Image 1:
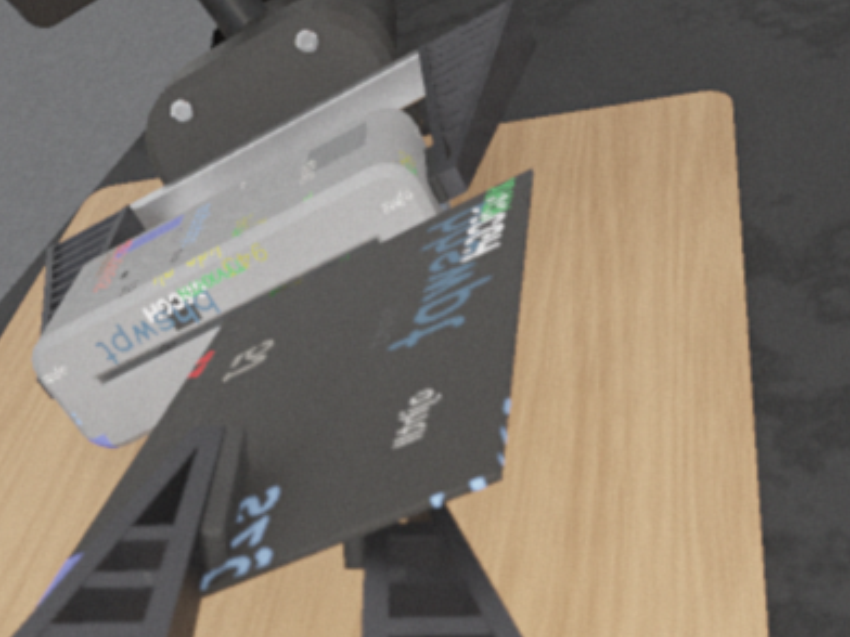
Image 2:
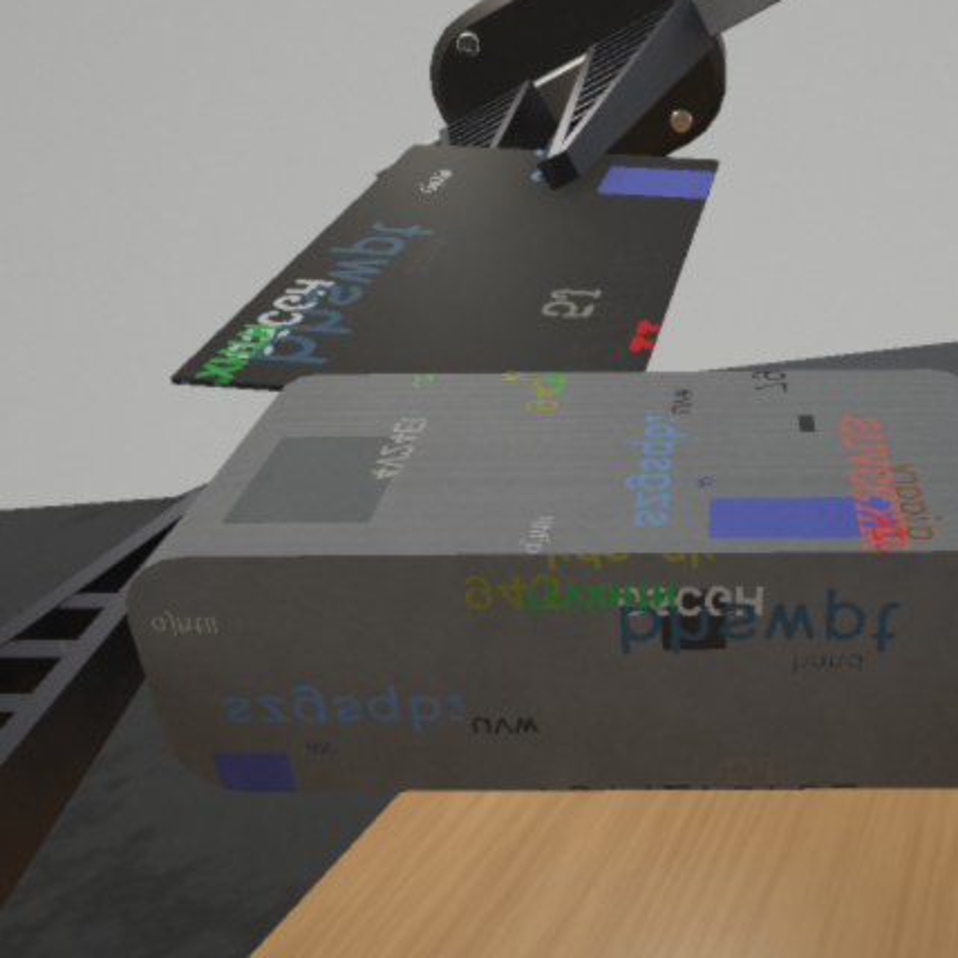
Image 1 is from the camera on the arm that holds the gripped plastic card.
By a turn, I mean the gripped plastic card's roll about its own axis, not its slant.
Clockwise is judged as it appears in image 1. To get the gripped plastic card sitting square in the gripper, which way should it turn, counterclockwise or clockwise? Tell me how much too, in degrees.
28° clockwise

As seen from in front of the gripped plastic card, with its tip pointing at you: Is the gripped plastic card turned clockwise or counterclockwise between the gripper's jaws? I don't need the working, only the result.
clockwise

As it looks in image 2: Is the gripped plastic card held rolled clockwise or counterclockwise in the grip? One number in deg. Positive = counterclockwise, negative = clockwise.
-28
